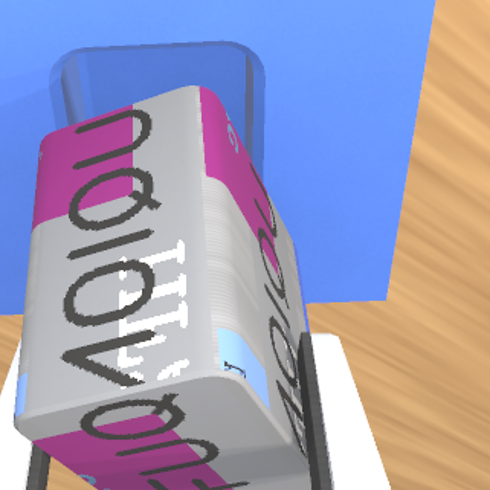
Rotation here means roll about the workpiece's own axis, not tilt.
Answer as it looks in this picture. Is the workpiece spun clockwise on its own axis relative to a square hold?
No
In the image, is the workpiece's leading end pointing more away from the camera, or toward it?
Away
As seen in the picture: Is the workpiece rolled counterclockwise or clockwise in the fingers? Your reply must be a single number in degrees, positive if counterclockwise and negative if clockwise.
23
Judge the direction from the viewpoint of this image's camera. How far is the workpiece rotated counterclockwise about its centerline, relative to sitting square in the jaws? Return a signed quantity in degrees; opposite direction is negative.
23
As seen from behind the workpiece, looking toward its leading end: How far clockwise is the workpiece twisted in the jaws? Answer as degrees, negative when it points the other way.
-23
